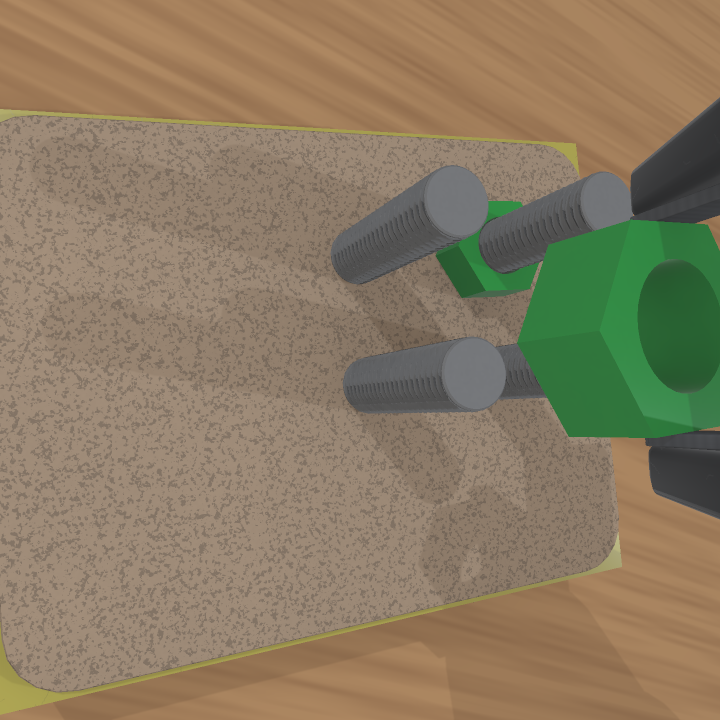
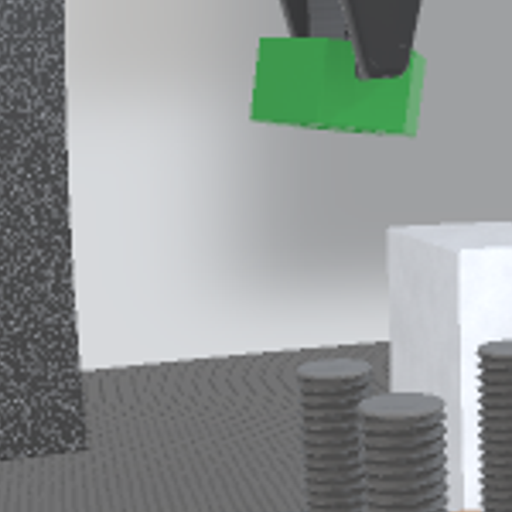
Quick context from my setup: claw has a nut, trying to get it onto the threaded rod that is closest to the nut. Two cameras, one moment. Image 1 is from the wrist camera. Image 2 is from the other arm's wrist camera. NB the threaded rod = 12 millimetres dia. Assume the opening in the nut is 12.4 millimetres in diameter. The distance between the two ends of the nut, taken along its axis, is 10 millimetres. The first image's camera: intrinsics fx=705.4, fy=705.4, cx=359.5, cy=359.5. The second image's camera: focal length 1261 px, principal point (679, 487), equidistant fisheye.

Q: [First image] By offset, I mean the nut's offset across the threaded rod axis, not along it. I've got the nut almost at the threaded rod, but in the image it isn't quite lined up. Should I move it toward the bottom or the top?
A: bottom
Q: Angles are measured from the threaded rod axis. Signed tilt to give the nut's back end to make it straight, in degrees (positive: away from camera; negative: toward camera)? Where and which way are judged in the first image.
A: -7.8°
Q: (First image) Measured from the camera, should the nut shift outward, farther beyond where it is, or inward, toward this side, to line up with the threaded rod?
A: Outward
